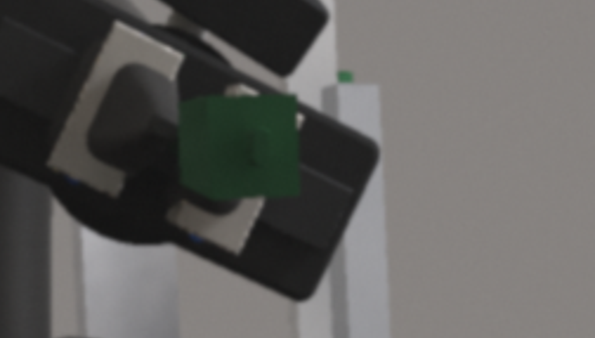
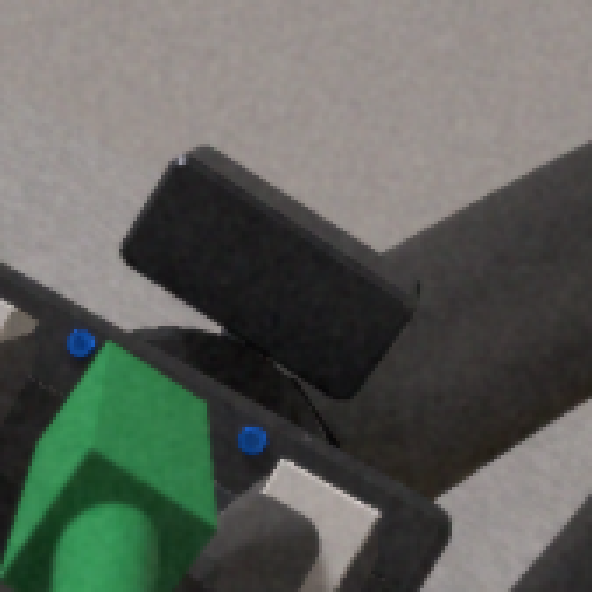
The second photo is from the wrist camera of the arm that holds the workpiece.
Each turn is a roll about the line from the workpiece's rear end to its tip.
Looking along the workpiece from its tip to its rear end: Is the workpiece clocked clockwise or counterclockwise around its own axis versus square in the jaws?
counterclockwise
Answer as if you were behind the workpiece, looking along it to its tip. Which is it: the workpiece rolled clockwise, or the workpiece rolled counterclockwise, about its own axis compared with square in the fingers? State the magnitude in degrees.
clockwise, 28 degrees
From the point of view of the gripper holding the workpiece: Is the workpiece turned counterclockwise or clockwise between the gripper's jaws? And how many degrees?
clockwise, 28 degrees
